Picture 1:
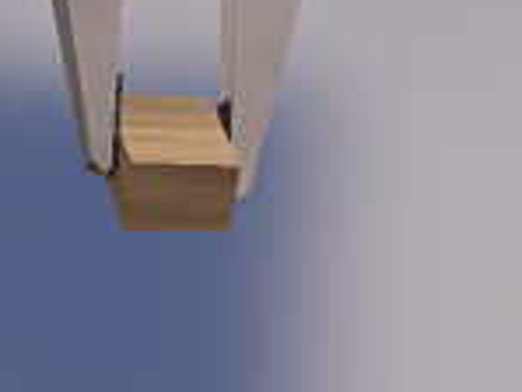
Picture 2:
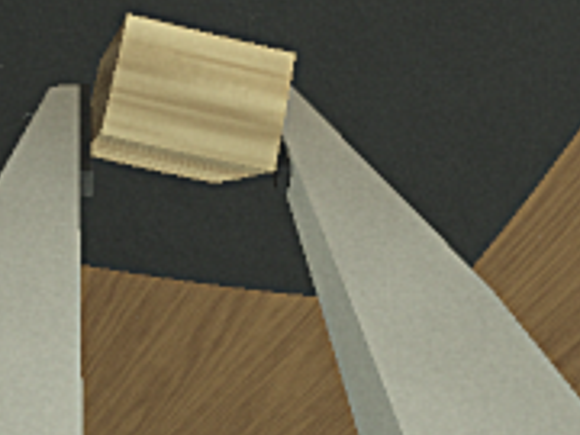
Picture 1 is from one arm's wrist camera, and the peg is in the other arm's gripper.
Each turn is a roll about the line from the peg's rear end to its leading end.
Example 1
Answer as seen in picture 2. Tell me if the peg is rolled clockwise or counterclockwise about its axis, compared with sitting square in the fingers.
Clockwise
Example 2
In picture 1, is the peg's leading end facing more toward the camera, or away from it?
Toward
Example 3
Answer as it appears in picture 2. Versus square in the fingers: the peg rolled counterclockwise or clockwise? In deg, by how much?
13° clockwise
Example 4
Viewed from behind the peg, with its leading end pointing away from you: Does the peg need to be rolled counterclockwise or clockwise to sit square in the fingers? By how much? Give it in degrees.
13° counterclockwise
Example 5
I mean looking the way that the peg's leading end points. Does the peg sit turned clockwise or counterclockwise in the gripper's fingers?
Clockwise
